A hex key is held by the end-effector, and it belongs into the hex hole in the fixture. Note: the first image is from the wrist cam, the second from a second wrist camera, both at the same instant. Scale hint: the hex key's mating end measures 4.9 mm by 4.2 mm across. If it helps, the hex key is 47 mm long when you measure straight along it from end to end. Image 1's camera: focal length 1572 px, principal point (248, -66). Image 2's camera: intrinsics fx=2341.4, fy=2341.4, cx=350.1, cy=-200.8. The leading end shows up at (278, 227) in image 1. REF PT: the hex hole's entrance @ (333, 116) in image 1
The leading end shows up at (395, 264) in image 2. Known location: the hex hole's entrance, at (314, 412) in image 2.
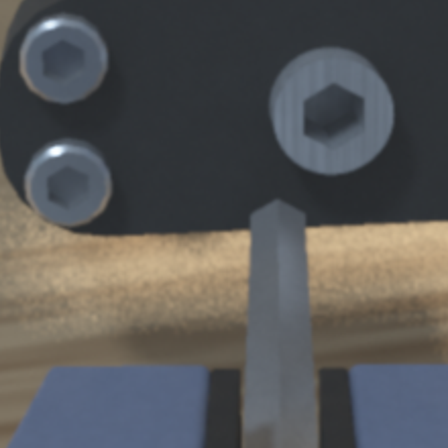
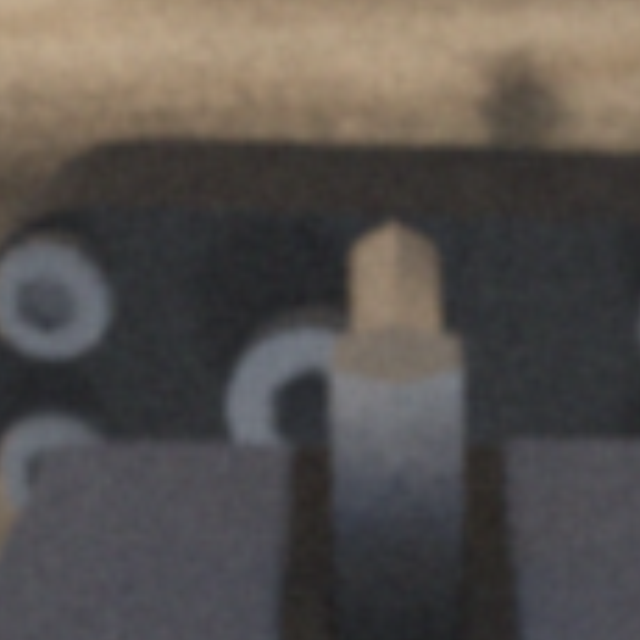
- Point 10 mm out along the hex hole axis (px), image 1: (353, 160)
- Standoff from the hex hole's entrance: 0 mm
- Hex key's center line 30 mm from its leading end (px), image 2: (398, 557)
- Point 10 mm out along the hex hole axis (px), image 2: (288, 502)
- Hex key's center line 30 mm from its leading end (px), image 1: (280, 418)

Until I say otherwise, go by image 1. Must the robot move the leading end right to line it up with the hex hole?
Yes

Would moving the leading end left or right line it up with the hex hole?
Right
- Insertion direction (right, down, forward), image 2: [0.12, -0.20, 0.97]

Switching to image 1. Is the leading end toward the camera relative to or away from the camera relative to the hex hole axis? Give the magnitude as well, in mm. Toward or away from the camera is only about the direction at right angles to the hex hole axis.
Away, 7 mm
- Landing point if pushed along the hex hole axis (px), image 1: (277, 225)
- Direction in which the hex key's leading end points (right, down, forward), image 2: [0.01, -0.20, 0.98]
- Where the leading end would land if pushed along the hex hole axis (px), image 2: (395, 262)

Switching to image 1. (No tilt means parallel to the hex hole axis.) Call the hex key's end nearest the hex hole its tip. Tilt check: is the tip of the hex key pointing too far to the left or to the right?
right

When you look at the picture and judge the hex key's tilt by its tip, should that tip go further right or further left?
The tip should go further left.

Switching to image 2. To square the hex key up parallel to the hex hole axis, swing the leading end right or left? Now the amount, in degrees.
Right, 6°

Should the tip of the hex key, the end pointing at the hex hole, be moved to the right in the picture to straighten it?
Yes

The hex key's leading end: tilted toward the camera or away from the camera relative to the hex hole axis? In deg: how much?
Away, 1°

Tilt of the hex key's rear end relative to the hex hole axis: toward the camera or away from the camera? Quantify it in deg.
Toward, 1°
